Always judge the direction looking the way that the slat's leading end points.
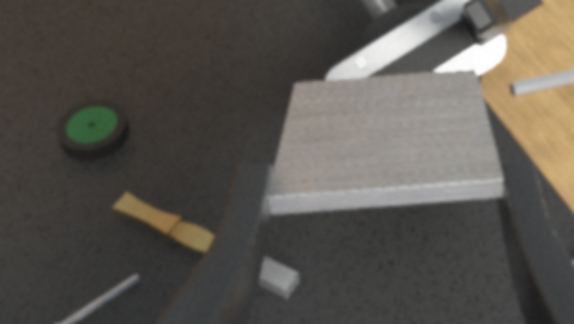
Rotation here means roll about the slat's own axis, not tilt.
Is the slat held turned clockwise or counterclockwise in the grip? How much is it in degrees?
5° counterclockwise
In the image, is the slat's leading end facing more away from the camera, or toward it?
away
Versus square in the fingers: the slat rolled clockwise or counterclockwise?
counterclockwise
